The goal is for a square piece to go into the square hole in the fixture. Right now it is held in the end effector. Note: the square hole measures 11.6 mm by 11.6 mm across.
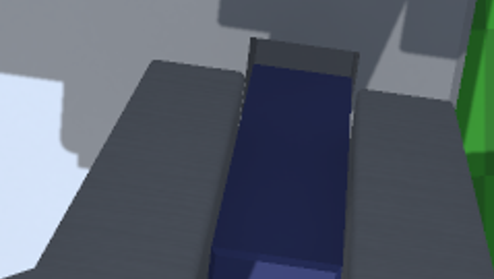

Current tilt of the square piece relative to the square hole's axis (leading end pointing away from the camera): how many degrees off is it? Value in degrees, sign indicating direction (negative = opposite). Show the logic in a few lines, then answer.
Leading end at (296, 114)
30 mm back along its center line: (276, 258)
If it were straight, that would be at (275, 257)
The difference has a component of 0.0 px nearer to the camera
At about 10.38 px/mm, that's 0.0 / 10.38 = 0.0 mm
Its back end leans asin(0.0 / 30) = 0° that way
Answer: 0
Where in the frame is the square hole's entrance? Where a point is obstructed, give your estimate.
(298, 94)
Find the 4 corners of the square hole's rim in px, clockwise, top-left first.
(250, 36), (360, 52), (344, 151), (238, 136)
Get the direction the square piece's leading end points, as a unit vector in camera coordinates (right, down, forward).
[0.10, -0.39, 0.91]
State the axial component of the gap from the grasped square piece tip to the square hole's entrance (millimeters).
4.6 mm
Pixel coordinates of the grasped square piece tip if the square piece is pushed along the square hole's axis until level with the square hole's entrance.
(299, 96)
